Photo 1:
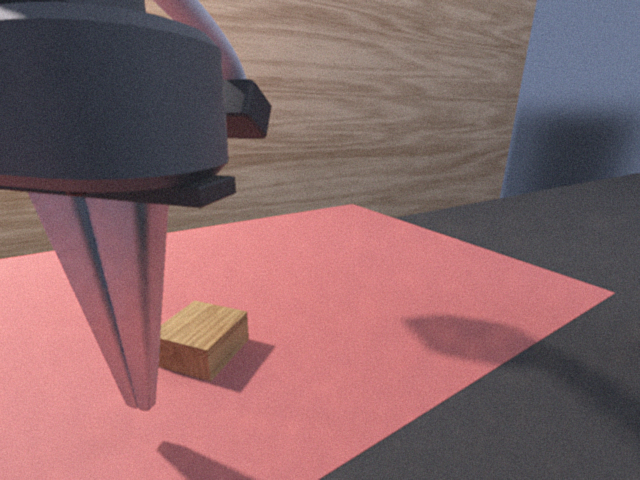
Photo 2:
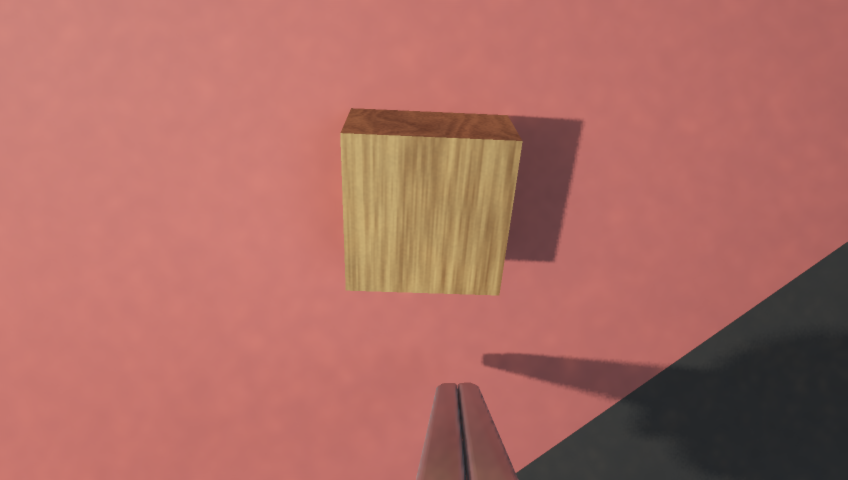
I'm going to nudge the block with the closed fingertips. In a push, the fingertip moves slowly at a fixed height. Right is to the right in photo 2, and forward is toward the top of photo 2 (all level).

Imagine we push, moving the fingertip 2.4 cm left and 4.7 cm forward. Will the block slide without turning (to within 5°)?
No.
